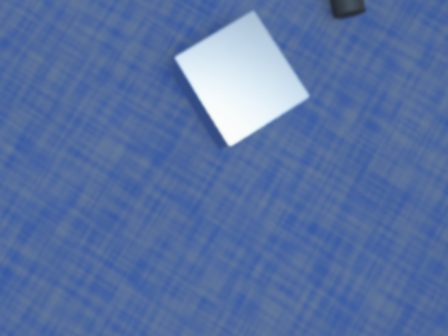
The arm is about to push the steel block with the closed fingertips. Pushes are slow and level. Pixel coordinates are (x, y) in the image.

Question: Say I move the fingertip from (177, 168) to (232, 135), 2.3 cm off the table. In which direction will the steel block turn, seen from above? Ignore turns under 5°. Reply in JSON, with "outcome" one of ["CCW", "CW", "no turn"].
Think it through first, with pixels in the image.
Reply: In the image, it goes mostly right.
The center of mass is at (235, 85).
The push's line passes below the center of mass.
Pushing right, below the center of mass, turns it counterclockwise.
Answer: {"outcome": "CCW"}
